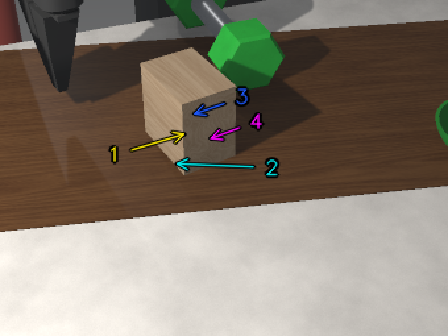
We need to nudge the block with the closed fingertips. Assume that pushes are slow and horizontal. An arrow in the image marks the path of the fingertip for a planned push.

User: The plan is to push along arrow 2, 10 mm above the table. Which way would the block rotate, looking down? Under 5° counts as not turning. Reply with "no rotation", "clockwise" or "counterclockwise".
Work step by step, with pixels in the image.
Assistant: The push goes from (253, 166) to (177, 163).
In the image, it goes mostly left.
The center of mass is at (188, 110). Projected to the push's height, it's at (189, 134).
The push's line passes below the center of mass.
Pushing left, below the center of mass, turns it clockwise.
Answer: clockwise
